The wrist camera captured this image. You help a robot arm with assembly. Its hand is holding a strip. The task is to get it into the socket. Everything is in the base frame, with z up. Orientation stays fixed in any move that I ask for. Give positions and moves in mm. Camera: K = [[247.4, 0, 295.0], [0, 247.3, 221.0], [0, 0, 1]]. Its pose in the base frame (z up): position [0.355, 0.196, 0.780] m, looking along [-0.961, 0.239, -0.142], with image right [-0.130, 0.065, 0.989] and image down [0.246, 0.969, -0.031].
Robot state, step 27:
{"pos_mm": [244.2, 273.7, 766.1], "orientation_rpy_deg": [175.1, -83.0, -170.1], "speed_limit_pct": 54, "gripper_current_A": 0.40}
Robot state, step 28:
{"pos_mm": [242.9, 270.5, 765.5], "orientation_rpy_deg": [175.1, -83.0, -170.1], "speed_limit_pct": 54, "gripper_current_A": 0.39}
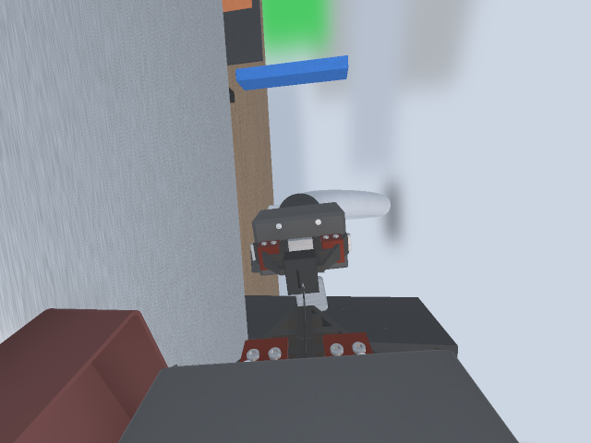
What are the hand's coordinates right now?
[242.9, 270.5, 765.5]
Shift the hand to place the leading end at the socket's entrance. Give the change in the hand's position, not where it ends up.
[-17.8, 0.2, -5.3]
